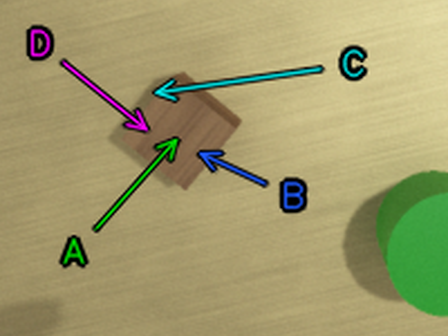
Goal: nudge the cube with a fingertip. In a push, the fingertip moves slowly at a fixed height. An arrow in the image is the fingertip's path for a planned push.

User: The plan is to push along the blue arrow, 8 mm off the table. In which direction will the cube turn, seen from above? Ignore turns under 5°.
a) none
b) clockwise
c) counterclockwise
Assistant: b
